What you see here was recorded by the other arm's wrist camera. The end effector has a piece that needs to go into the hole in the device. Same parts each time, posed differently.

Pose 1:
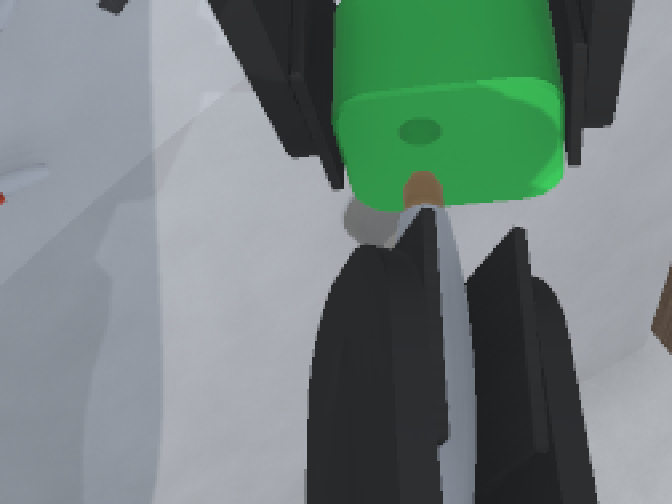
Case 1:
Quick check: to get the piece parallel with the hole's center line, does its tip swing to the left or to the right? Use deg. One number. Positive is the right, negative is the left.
0
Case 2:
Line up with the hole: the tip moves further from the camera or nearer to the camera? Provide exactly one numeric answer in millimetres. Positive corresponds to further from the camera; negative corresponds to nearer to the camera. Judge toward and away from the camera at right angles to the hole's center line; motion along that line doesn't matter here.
0.0
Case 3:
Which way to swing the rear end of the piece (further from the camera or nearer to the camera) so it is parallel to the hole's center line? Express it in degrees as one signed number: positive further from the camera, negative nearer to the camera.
0
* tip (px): (422, 177)
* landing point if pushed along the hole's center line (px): (420, 131)

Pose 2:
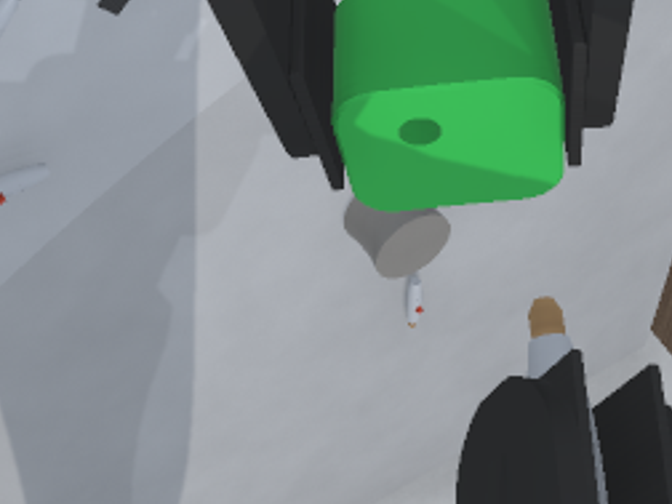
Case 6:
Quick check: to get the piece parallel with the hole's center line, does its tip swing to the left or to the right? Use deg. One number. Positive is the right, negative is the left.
+2
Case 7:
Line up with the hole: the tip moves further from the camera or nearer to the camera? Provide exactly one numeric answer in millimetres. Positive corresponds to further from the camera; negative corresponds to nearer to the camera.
-18.9
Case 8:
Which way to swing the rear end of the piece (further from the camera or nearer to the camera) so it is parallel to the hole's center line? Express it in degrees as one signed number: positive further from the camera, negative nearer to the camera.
-7
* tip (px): (543, 300)
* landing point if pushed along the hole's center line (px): (534, 224)

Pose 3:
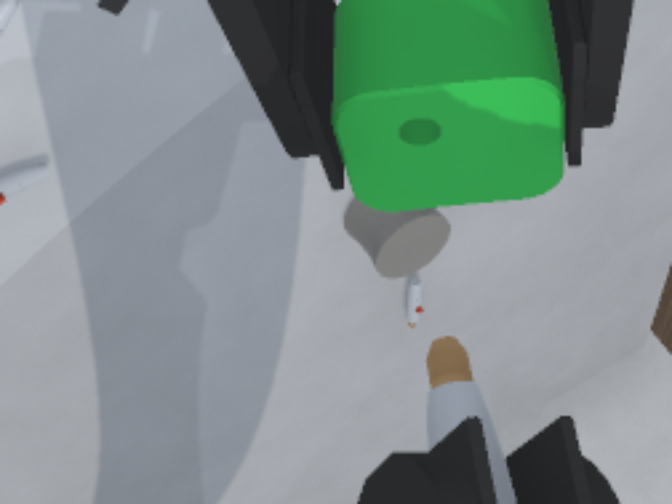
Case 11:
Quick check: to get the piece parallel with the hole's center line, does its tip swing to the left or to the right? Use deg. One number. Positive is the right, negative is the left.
+6
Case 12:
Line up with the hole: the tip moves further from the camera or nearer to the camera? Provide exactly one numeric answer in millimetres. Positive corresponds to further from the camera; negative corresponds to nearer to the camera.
-1.9
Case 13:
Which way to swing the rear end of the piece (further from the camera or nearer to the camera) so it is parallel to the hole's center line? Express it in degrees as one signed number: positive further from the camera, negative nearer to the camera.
-3
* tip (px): (444, 342)
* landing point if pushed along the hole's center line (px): (432, 142)

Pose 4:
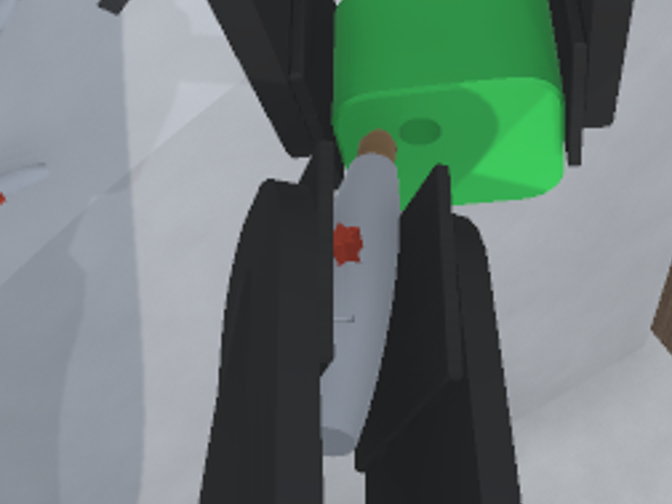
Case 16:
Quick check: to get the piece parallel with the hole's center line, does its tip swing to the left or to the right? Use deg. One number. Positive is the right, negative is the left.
-8
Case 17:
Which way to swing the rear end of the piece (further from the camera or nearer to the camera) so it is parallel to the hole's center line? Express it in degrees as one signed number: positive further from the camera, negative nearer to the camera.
+9
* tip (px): (379, 137)
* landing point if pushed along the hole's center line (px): (379, 134)

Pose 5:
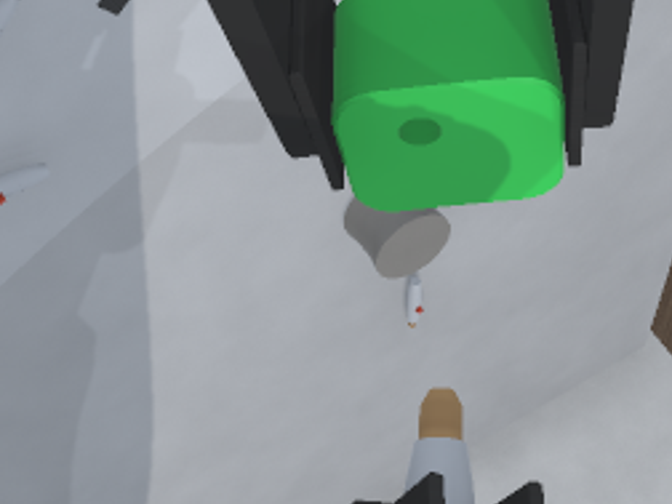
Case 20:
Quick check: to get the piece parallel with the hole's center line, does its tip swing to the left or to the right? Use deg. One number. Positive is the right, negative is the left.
-5
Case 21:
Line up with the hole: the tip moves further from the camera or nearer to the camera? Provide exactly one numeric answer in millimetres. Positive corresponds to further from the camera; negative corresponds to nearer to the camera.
-2.1
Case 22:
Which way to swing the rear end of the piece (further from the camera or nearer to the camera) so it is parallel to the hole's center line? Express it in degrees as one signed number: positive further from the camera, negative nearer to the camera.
-5
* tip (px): (441, 391)
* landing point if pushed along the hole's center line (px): (427, 144)

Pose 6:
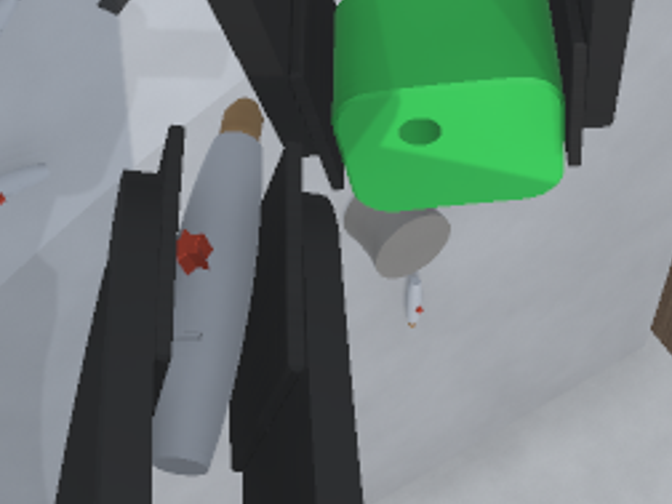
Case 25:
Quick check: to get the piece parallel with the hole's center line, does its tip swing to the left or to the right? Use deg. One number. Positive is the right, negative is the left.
-6
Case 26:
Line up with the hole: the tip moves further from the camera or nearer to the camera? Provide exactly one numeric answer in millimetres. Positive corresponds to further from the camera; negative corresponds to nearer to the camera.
+6.1
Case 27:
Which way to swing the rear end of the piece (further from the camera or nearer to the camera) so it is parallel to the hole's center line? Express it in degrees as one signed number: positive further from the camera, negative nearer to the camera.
-3
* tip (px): (246, 105)
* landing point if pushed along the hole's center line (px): (247, 92)

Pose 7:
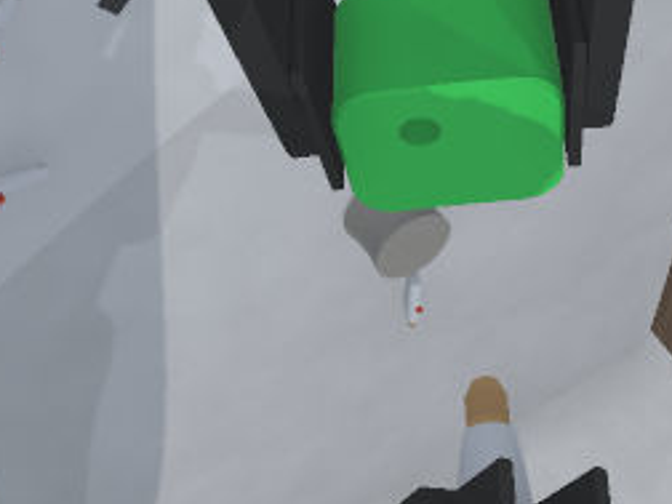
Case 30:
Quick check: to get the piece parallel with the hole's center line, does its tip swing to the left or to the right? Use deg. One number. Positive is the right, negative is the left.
0
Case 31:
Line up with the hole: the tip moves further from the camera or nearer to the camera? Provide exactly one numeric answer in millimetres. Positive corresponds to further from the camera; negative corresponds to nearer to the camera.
-2.2
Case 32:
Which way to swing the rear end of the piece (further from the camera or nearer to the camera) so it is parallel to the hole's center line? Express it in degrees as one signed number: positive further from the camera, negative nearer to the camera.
0
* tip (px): (484, 381)
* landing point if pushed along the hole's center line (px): (465, 142)

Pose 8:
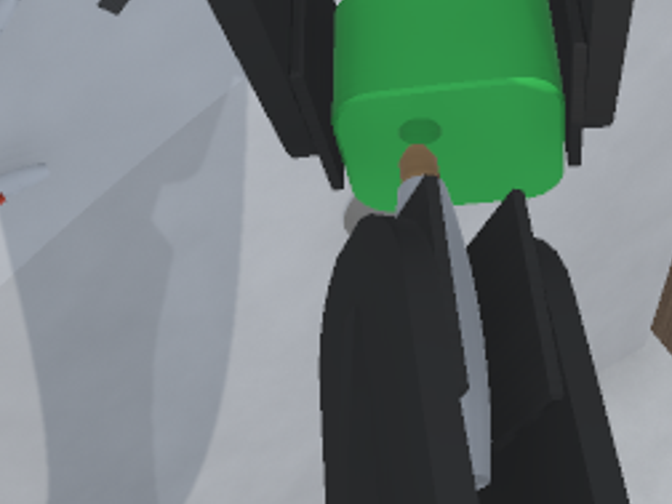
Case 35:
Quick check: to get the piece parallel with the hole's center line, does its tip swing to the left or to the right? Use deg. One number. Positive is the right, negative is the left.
+4
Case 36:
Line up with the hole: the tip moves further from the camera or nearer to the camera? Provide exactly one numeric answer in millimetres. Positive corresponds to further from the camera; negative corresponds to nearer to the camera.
-1.0
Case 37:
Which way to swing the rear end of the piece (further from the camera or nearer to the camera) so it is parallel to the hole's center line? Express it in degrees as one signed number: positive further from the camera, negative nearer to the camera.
0
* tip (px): (416, 151)
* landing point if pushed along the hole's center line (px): (415, 138)
